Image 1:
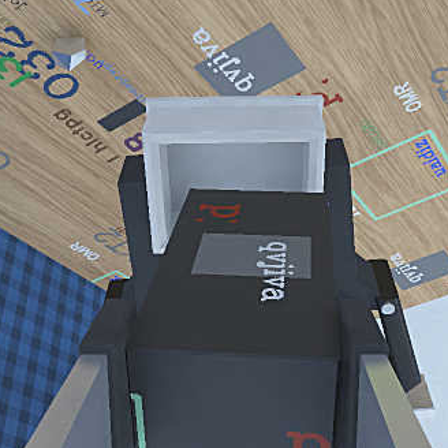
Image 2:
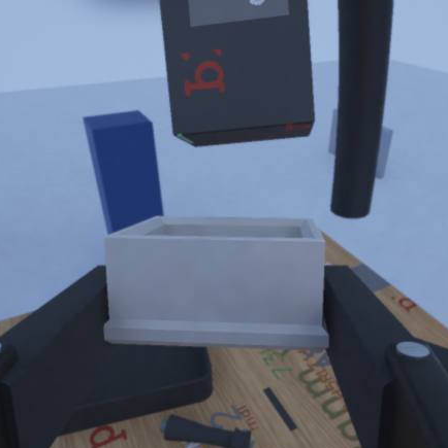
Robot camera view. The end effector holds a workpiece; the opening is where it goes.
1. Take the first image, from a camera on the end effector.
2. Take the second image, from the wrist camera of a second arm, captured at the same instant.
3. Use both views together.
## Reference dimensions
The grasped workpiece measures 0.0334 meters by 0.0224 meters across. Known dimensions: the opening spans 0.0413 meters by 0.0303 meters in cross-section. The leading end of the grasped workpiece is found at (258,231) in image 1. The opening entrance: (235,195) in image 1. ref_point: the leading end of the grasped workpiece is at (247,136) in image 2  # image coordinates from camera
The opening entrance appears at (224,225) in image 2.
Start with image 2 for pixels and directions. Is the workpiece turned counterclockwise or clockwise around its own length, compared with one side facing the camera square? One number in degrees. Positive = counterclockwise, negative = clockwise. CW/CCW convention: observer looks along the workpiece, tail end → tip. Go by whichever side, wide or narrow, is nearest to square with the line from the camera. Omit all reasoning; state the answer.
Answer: -5

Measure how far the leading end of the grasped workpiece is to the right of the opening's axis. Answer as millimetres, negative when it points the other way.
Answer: +6.1

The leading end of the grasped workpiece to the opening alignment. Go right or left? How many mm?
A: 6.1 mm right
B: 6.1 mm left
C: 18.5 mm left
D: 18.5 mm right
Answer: B

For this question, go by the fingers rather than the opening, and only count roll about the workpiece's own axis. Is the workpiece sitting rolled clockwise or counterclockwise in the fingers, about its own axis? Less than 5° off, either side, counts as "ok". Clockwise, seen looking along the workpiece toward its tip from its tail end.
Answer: ok

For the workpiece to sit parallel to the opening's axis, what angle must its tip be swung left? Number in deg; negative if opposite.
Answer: +5

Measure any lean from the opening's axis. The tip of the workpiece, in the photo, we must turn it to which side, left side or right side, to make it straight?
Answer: left

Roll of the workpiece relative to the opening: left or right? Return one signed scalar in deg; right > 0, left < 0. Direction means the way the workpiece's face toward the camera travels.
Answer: 0

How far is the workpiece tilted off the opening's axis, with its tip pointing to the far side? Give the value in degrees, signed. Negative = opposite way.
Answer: -5

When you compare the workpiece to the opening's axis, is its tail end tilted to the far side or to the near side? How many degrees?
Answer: Far side, 5°
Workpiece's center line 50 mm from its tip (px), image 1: (239,355)
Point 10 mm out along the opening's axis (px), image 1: (235,212)
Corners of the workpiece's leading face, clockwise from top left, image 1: (192,189), (326,193), (322,271), (195,266)
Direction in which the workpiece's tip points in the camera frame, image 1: [0.08, -0.42, 0.91]
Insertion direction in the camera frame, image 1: [-0.01, -0.48, 0.88]
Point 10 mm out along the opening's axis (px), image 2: (224,188)
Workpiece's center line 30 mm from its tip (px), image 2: (237,14)
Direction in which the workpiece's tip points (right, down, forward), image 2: [0.08, 0.99, 0.12]
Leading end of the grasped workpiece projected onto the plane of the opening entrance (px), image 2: (247,225)
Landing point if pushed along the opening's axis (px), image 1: (256,189)

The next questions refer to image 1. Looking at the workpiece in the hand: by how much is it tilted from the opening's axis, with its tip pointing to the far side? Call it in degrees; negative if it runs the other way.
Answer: +4

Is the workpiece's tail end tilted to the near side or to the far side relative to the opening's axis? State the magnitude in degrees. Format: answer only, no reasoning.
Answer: Near side, 4°
